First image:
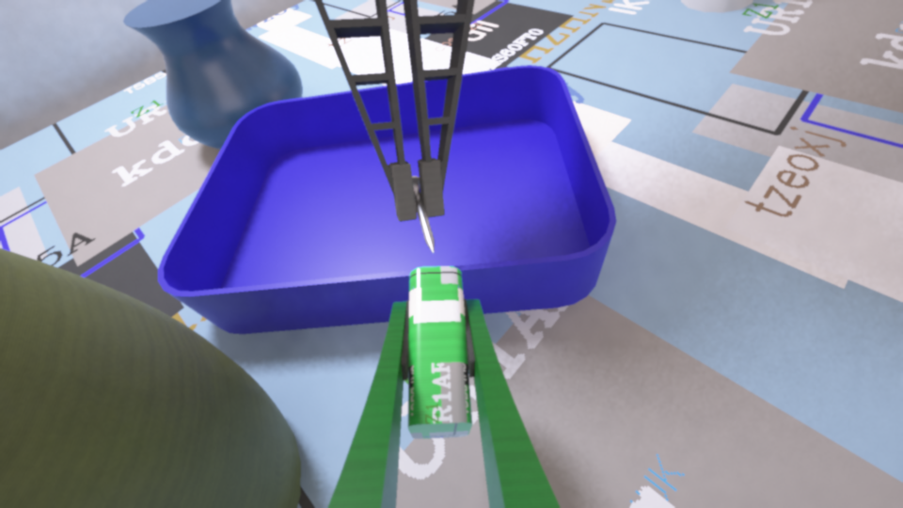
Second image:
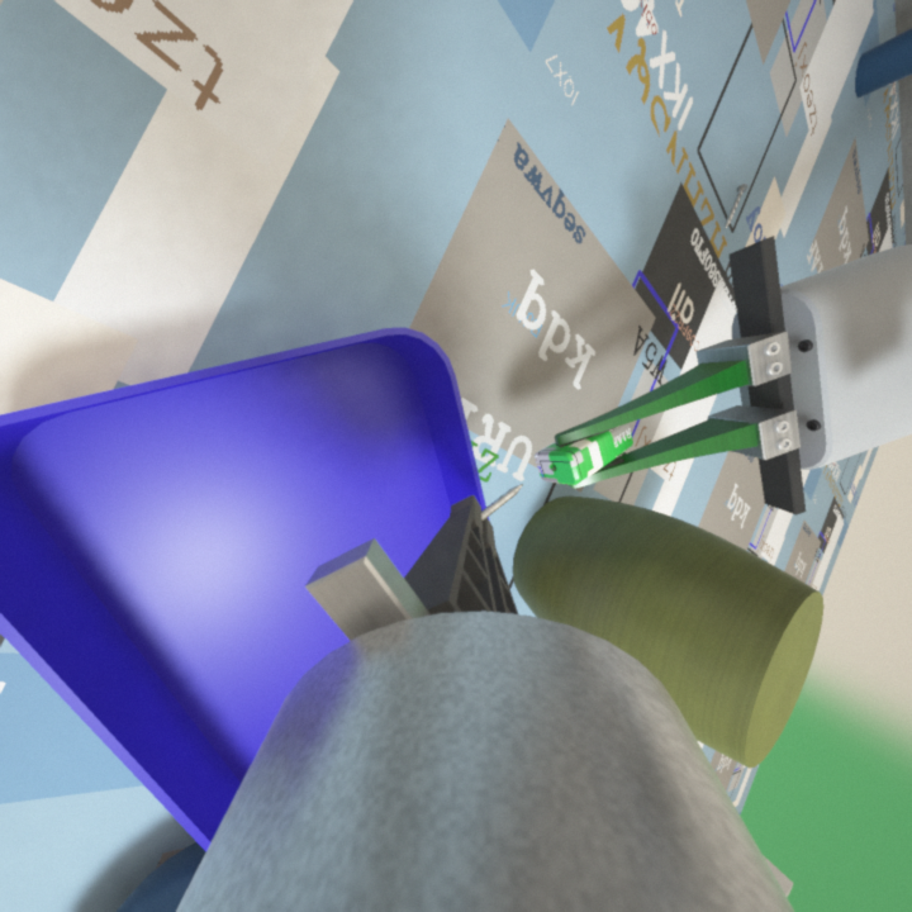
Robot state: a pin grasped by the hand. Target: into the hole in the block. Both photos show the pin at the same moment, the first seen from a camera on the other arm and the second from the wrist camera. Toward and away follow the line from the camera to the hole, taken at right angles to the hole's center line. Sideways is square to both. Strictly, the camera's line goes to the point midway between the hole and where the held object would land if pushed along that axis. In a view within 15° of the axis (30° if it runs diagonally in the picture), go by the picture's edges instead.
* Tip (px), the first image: [433, 252]
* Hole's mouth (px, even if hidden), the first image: [438, 284]
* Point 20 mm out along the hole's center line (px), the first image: [436, 233]
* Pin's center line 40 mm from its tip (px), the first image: [413, 184]
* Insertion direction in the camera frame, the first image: [0.05, 0.83, -0.55]
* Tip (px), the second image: [523, 483]
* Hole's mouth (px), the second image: [552, 467]
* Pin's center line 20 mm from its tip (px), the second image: [487, 511]
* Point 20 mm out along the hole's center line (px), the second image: [520, 487]
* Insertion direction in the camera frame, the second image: [0.79, -0.40, 0.48]
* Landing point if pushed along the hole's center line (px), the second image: [546, 469]
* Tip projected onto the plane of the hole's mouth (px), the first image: [434, 291]
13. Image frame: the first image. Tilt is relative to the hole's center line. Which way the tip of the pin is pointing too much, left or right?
It points too much to the right.
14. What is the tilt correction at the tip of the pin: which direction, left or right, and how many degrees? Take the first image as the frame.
Left, 11°
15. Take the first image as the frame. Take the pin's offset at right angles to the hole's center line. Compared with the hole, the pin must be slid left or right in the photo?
Right
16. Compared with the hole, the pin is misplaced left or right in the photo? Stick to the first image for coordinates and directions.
Left
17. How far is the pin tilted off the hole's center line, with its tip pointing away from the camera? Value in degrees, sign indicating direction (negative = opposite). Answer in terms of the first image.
-9
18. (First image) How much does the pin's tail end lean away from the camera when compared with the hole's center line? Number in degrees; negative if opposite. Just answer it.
9
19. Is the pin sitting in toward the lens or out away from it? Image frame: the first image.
out
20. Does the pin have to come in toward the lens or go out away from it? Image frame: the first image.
in
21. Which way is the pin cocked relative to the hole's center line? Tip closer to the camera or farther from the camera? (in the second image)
Closer
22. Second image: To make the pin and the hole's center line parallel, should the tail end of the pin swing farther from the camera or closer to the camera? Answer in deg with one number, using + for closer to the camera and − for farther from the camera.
13
